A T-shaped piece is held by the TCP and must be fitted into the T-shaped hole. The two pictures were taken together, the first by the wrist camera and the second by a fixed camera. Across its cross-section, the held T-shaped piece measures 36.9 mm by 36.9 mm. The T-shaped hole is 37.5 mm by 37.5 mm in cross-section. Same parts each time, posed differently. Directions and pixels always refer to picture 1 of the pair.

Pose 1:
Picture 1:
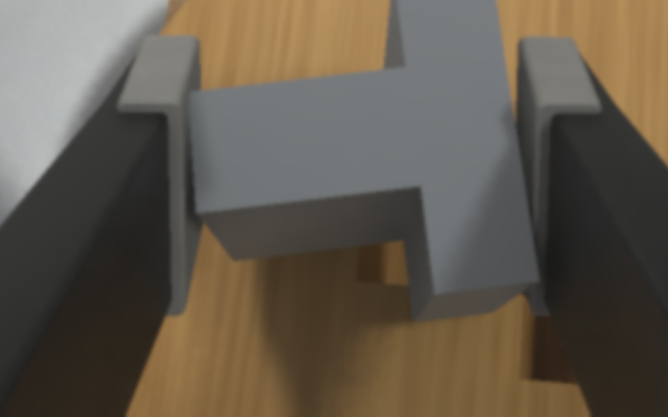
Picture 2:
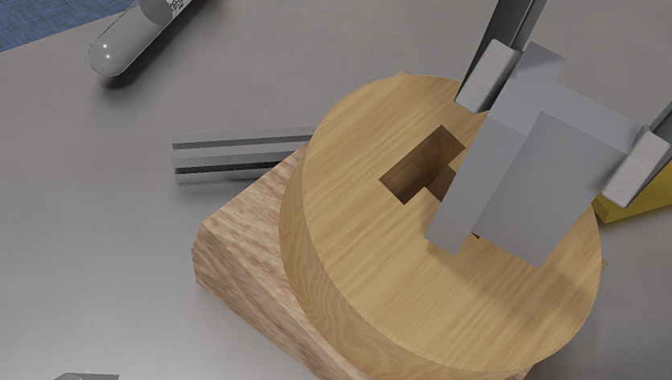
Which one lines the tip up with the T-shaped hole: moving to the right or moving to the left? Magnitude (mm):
Right, 18.9 mm
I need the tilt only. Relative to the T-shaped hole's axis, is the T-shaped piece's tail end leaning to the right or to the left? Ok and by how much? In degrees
Right, 10 degrees

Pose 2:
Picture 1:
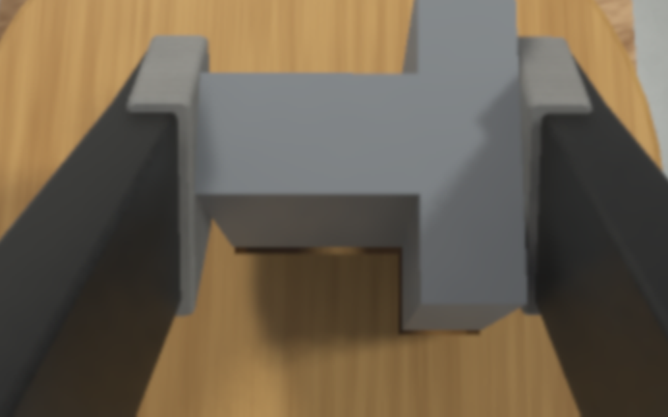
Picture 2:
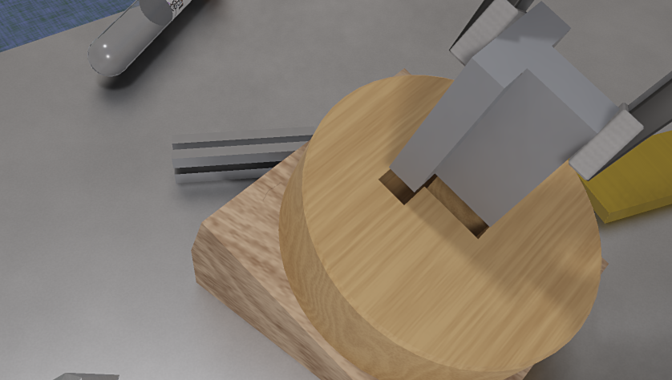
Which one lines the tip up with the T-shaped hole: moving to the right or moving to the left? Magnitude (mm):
0.0 mm
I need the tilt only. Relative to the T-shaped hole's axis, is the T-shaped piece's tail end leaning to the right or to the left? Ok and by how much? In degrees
0 degrees

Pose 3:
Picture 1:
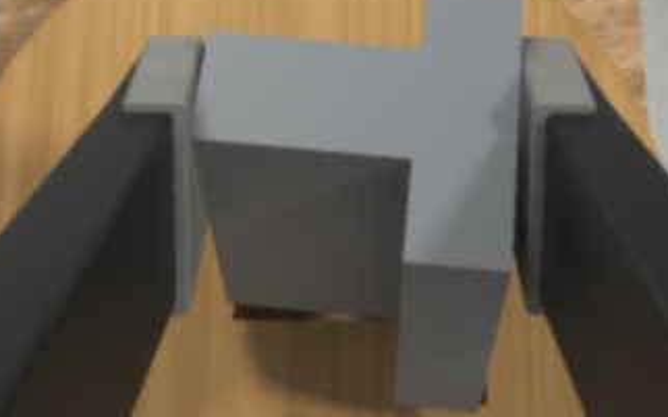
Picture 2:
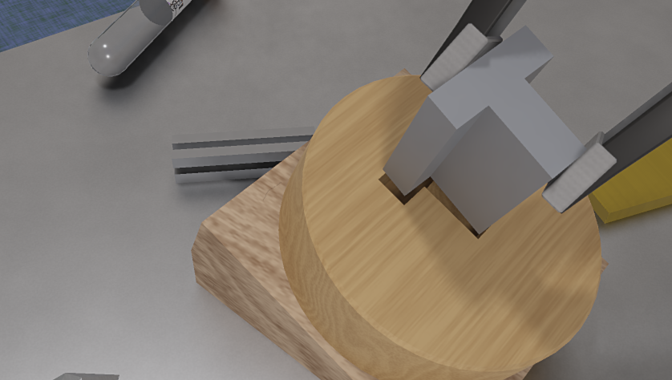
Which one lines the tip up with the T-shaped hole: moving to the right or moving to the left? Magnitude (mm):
Right, 0.1 mm
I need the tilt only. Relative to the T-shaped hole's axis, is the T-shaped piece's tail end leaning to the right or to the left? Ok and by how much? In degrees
Left, 1 degree

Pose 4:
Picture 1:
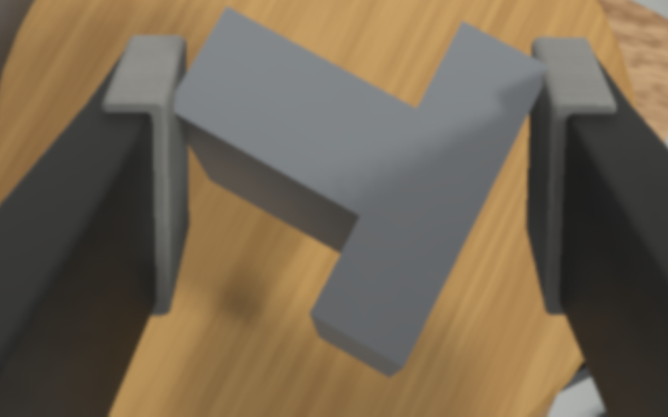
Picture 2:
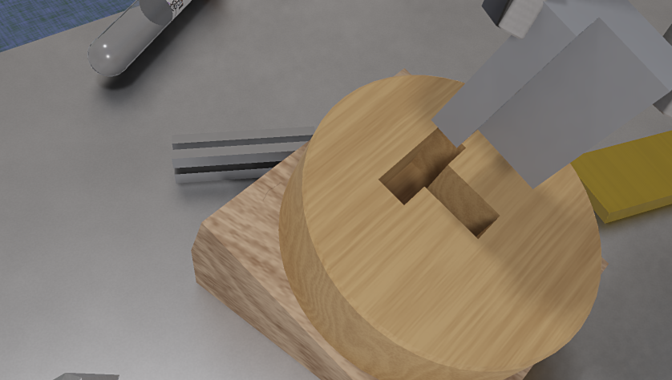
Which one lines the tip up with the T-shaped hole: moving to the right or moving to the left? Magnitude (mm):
Right, 3.9 mm
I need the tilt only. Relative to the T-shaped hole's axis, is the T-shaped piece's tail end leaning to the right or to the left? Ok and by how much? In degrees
Left, 4 degrees
